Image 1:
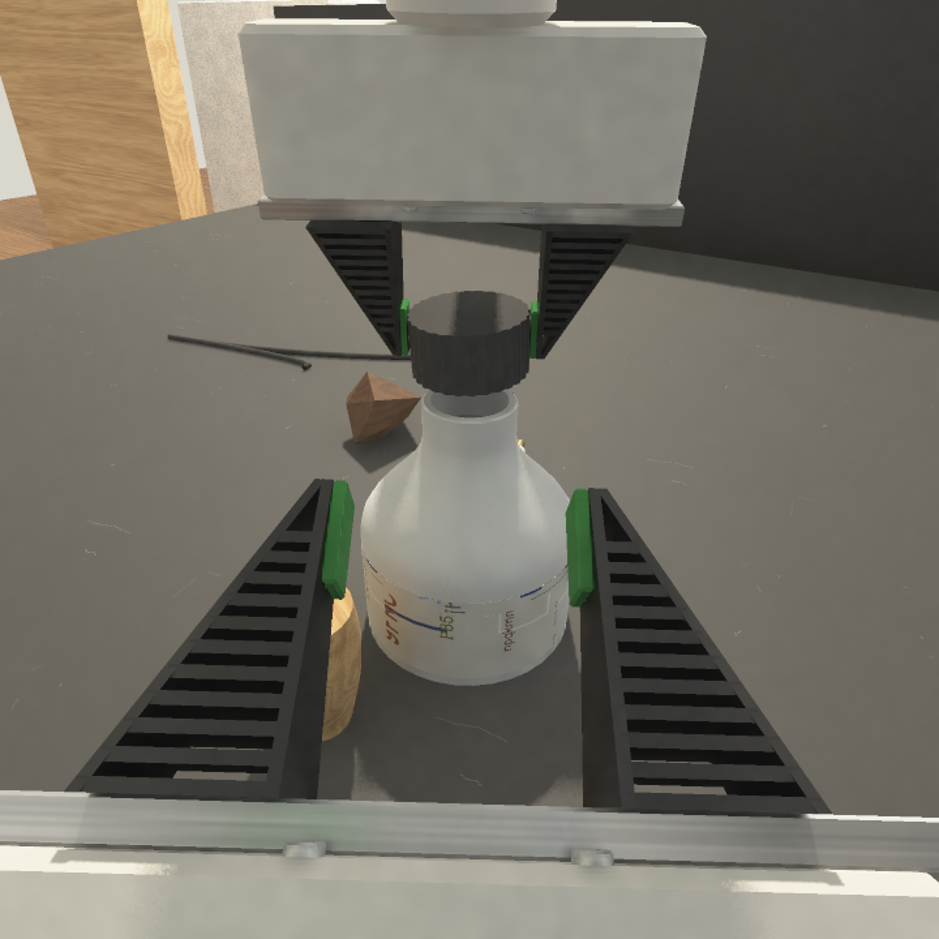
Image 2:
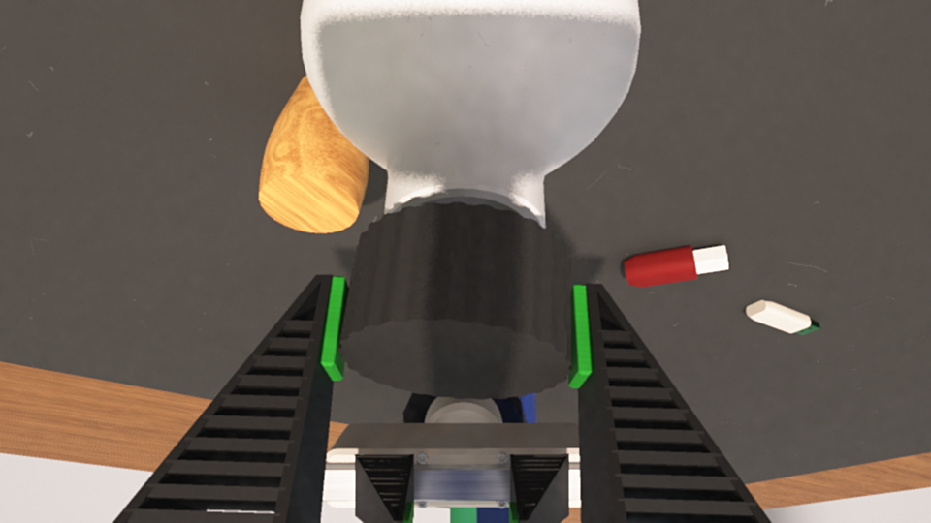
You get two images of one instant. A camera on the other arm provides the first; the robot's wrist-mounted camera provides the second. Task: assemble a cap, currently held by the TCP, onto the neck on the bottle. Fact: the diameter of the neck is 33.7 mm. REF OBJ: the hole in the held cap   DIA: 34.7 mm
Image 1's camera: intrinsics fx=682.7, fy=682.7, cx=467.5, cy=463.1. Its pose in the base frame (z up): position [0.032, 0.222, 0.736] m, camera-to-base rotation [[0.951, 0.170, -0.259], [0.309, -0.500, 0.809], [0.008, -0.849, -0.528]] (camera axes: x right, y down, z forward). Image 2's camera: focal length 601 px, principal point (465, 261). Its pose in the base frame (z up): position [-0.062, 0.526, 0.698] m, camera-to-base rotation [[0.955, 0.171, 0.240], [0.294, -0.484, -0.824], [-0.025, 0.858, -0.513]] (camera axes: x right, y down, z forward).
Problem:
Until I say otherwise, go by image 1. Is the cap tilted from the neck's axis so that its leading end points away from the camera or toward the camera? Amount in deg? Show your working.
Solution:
If it were straight, the cap would be seen about 66° from end-on
It's seen about 64° from end-on
Its rear end leans 66 - 64 = 2° toward the camera, so its leading end points away from the camera
=> Away, 2°
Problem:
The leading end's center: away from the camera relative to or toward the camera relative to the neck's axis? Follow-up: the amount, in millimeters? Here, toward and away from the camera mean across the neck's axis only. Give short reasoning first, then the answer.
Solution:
Image 1: leading end at (470, 368), neck at (469, 399)
Image 2: leading end at (463, 262), neck at (464, 236)
Let g be the gap along the axis, d the offset away from image 1's camera, and s the offset to the right in image 1
s ≈ 0.1 mm
In image 1 it looks 10.5 mm out along the axis: 0.9 g + 0.45 d = 10.5
In image 2 it looks 5.0 mm out along the axis: 0.84 g - 0.55 d - 0.01 s = 5.0
Solving: g = 9.2 mm, d = 4.9 mm
=> Away, 4.9 mm
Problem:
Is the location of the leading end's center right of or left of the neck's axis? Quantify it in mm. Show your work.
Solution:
Leading end at (470, 368), neck at (469, 399)
Gap along the axis ≈ 9.2 mm
Pushed straight on, it lands at (470, 392)
Its miss has a component of 0.4 px right
Scale that way ≈ 2.85 px/mm
Offset = 0.4 / 2.85 = 0.1 mm
=> Right, 0.1 mm
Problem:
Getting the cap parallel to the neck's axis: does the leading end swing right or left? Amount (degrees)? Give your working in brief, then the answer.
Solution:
Leading end at (470, 368)
20 mm back along its center line: (468, 314)
If it were straight, that would be at (471, 313)
The difference has a component of 3.0 px left
At about 3.02 px/mm, that's 3.0 / 3.02 = 1.0 mm
Its rear end leans asin(1.0 / 20) = 3° that way, so its leading end points right
=> Left, 3°
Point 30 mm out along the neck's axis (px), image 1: (470, 316)
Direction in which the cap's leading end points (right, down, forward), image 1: [0.04, 0.83, 0.55]
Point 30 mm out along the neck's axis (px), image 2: (459, 374)
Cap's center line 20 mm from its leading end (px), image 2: (454, 361)
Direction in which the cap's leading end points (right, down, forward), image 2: [0.07, -0.87, 0.48]
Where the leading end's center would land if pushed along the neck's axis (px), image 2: (464, 222)
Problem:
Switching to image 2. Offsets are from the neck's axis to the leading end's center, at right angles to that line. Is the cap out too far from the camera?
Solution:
No
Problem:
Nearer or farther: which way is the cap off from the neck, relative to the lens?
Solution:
Nearer
